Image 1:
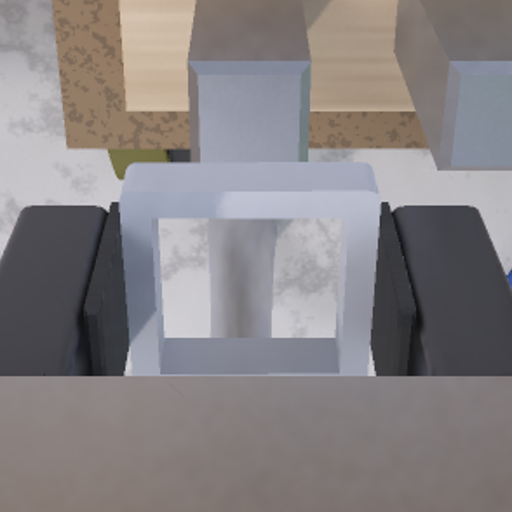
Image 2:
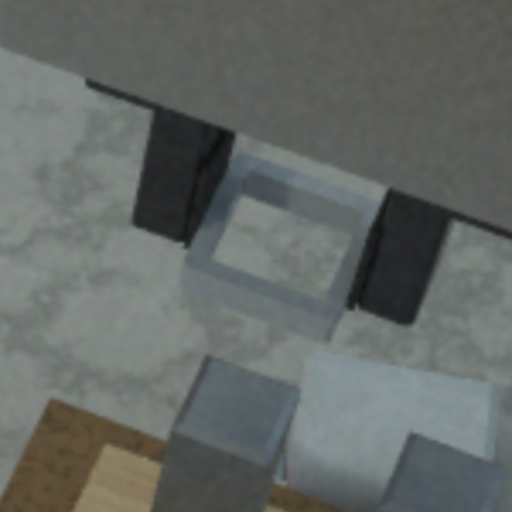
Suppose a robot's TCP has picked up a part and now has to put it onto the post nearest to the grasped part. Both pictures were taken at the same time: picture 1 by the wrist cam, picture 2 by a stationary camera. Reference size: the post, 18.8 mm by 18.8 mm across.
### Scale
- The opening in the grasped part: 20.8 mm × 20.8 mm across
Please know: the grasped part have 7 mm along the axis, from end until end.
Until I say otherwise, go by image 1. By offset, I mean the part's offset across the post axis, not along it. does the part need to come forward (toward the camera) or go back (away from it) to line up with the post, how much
back, 0.9 mm
